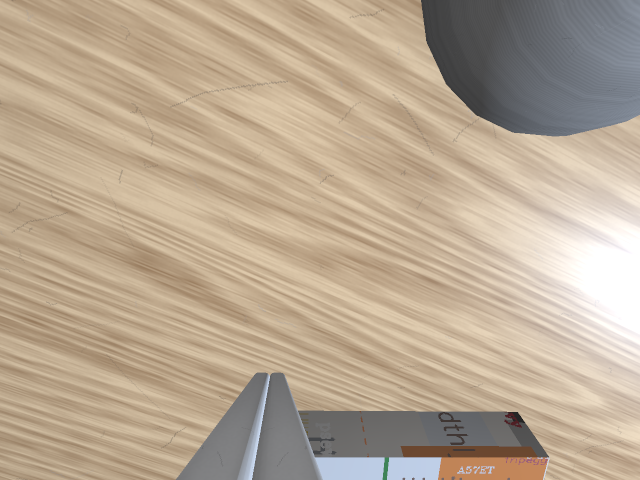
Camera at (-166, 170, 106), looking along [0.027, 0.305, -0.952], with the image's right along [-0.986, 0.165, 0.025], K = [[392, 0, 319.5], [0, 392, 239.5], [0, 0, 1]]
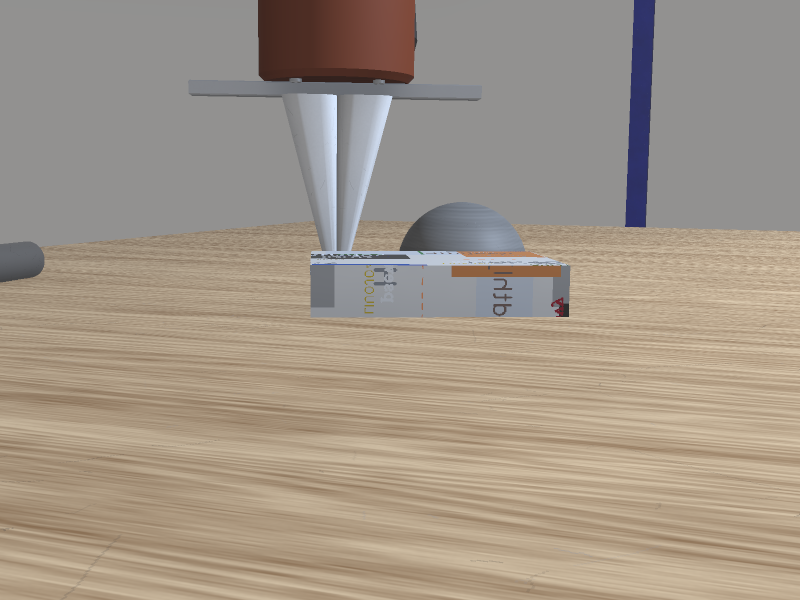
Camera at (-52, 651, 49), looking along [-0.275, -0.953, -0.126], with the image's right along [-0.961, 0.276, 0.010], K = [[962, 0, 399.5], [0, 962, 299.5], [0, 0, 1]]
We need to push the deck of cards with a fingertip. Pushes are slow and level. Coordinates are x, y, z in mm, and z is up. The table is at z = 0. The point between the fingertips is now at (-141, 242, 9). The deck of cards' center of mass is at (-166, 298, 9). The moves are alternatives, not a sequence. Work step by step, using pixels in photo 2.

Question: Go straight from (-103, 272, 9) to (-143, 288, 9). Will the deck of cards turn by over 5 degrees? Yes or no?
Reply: Center of mass: (430, 281)
Path: (258, 277) to (366, 280)
Looking along the push, its line passes 1 mm left of the center of mass.
That leaves almost no lever to turn it.
Answer: No

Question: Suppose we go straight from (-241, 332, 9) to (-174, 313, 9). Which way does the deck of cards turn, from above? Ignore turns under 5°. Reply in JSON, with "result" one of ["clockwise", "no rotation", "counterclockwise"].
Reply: Center of mass: (430, 281)
Path: (647, 286) to (461, 285)
Looking along the push, its line passes 12 mm left of the center of mass.
Pushing on the left turns it clockwise.
Answer: {"result": "clockwise"}

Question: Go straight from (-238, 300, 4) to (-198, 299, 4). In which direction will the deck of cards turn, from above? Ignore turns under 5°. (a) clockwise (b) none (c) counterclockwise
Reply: Center of mass: (430, 281)
Path: (599, 291) to (506, 292)
Looking along the push, its line passes 1 mm right of the center of mass.
That leaves almost no lever to turn it.
Answer: b

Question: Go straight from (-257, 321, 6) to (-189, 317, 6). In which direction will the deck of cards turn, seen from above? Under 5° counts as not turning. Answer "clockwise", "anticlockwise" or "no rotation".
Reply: Center of mass: (430, 281)
Path: (668, 292) to (502, 294)
Looking along the push, its line passes 17 mm left of the center of mass.
Pushing on the left turns it clockwise.
Answer: clockwise
